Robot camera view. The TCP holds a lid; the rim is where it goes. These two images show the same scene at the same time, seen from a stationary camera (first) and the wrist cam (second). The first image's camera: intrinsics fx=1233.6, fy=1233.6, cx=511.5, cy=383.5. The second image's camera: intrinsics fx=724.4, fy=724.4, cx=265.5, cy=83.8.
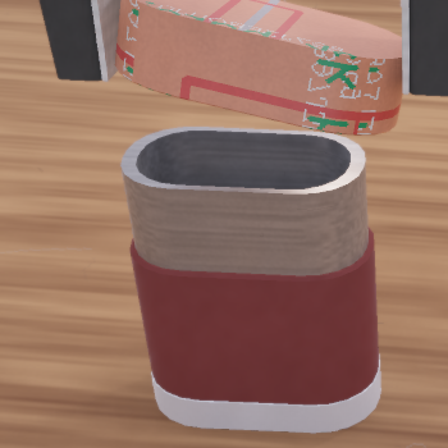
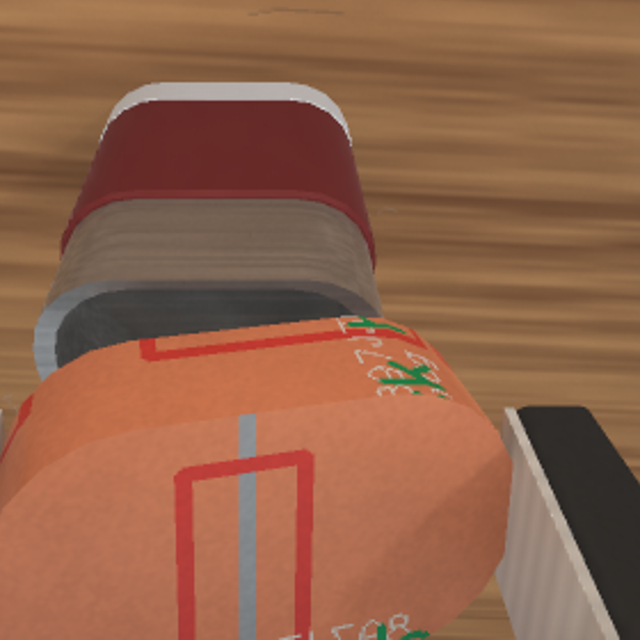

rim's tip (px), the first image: (244, 158)
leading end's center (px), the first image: (259, 92)
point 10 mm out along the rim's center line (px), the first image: (238, 107)
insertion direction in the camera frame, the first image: [-0.03, 0.79, 0.61]
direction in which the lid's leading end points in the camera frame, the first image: [-0.23, 0.87, 0.44]
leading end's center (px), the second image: (241, 448)
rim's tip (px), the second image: (211, 357)
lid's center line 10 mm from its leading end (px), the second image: (260, 525)
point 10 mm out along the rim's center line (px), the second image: (206, 426)
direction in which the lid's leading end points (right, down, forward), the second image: [-0.21, -0.23, 0.95]
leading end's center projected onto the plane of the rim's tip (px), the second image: (243, 356)
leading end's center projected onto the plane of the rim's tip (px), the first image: (266, 159)
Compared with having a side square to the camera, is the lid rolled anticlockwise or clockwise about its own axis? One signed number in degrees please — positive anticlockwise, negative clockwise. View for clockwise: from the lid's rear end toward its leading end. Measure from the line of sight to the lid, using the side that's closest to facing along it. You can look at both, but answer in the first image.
-9
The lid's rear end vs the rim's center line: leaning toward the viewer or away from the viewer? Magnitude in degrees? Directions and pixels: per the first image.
away, 8 degrees
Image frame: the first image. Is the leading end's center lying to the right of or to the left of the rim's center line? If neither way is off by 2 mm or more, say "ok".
right
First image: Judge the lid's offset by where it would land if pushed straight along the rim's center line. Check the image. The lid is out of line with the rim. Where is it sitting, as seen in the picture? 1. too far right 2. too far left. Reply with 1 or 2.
1
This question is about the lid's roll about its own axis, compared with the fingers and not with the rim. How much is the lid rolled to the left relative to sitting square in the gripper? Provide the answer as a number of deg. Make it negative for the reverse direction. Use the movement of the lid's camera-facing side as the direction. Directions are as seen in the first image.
0
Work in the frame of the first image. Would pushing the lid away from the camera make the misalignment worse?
No
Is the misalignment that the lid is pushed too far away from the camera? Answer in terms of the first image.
No
